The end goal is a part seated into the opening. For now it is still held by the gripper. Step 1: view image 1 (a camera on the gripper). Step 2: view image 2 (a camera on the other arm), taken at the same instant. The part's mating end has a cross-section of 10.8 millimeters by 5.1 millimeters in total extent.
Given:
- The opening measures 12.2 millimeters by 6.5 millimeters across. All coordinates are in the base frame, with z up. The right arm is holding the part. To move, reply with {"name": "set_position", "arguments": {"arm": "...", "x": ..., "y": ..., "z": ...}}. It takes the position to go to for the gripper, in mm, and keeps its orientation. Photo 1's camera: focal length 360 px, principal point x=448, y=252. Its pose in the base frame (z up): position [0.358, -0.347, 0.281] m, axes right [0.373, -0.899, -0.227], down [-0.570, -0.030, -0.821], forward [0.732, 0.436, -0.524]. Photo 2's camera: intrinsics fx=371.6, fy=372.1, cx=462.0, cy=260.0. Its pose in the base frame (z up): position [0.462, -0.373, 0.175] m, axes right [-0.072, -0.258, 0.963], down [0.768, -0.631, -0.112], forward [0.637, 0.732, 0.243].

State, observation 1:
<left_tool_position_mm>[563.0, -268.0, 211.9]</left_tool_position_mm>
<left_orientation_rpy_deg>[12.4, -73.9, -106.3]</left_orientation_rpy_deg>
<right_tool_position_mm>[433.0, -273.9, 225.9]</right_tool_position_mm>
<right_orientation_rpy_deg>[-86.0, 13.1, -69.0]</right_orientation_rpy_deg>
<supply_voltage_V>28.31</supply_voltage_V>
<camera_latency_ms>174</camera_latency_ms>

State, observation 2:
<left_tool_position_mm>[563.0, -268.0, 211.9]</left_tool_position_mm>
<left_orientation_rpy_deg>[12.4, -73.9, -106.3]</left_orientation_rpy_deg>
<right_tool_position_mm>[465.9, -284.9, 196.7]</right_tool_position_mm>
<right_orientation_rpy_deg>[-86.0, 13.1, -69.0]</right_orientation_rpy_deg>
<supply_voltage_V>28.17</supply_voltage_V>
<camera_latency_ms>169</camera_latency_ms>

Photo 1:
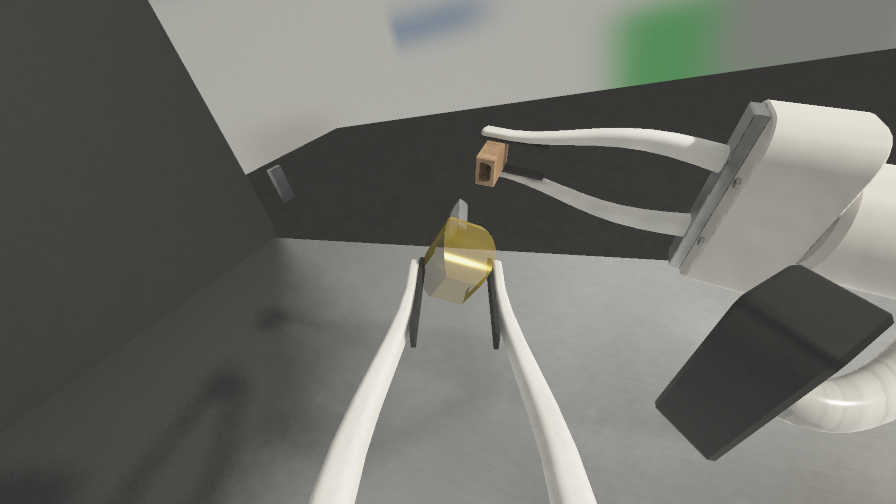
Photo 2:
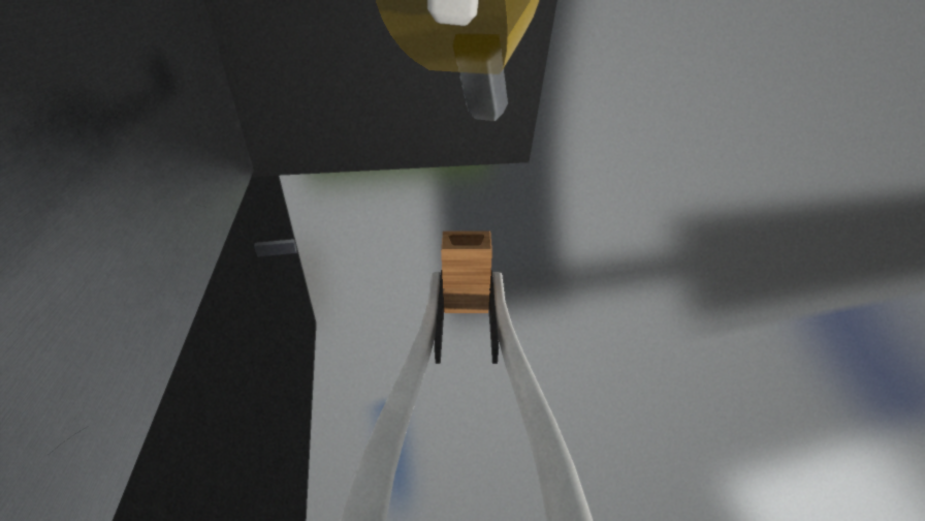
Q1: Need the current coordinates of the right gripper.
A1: [465.9, -284.9, 196.7]
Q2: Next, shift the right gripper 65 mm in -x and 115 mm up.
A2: {"name": "set_position", "arguments": {"arm": "right", "x": 400.9, "y": -284.9, "z": 311.7}}
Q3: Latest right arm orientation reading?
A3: [-86.0, 13.1, -69.0]
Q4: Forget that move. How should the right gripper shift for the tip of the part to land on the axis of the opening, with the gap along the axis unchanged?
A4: {"name": "set_position", "arguments": {"arm": "right", "x": 466.3, "y": -283.8, "z": 191.4}}
